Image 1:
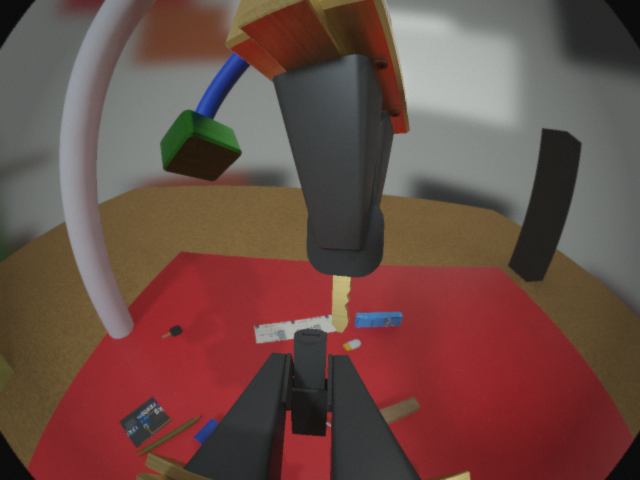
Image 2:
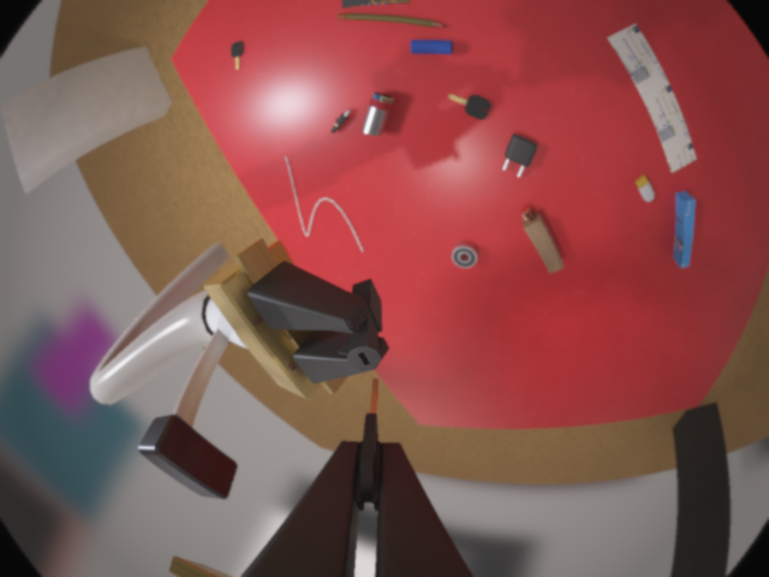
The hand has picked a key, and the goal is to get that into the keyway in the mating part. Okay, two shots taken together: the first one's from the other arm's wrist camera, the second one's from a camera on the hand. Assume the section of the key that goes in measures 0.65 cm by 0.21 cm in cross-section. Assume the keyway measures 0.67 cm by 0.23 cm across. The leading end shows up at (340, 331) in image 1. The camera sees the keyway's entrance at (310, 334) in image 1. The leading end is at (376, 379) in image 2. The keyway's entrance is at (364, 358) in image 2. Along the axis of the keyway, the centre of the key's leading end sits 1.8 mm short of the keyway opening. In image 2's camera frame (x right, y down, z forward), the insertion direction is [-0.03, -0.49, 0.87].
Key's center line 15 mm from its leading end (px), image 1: (342, 292)
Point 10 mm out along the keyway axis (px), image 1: (311, 309)
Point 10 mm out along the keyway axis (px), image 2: (363, 378)
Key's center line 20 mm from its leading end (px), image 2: (373, 422)
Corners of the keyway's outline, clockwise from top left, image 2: (357, 353), (363, 351), (370, 363), (364, 365)
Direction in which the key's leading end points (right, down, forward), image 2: [0.03, -0.51, 0.86]
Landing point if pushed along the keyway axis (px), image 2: (376, 376)
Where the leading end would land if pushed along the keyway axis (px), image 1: (340, 335)
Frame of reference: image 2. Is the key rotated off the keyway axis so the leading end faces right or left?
Right
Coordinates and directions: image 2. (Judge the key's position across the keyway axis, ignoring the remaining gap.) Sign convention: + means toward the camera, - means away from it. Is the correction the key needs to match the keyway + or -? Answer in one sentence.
The correction is +.
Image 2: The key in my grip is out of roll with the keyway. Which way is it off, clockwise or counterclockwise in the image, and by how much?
Clockwise, by 20°.
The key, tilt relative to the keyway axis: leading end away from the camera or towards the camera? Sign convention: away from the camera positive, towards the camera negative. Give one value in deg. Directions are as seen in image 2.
-1
